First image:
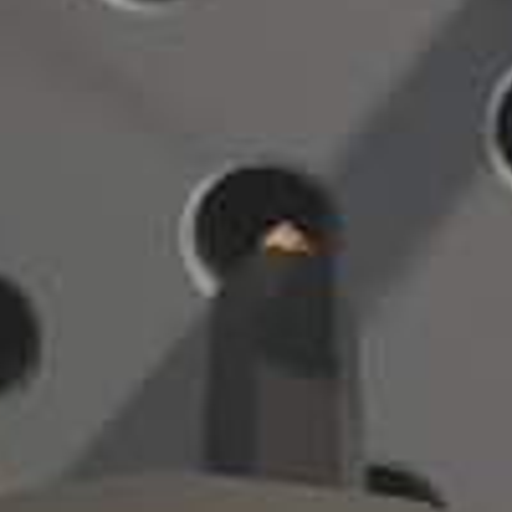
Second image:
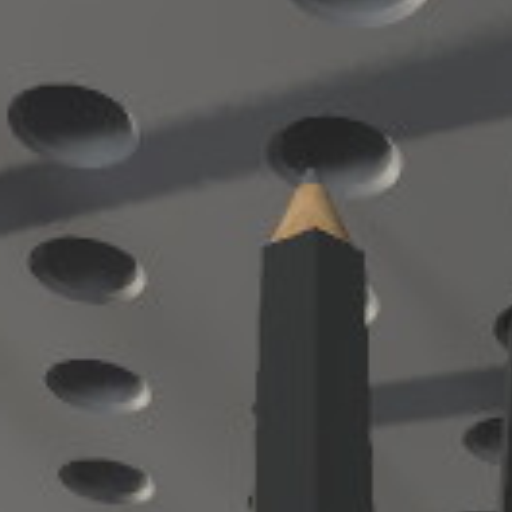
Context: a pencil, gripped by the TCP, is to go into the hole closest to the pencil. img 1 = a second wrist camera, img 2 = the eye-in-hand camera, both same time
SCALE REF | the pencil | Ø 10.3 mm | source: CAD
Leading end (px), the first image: [284, 228]
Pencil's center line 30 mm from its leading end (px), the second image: [311, 405]
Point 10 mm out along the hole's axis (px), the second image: [322, 246]
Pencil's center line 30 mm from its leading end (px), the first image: [284, 412]
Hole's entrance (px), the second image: [334, 159]
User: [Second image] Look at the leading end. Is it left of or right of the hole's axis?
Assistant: Left
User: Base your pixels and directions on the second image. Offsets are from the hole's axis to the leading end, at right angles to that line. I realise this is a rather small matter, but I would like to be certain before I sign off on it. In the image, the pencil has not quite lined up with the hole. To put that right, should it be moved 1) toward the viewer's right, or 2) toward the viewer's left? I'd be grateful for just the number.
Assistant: 1
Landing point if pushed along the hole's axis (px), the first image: [284, 225]
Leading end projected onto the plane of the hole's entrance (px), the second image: [313, 157]
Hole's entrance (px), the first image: [261, 235]
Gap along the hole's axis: 1.8 mm
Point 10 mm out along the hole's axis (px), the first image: [260, 253]
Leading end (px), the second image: [311, 172]
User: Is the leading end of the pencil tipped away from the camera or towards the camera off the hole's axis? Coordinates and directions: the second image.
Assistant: Away
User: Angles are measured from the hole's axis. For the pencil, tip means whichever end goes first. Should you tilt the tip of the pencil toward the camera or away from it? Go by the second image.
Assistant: toward
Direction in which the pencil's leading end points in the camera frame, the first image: [0.07, -0.33, 0.94]
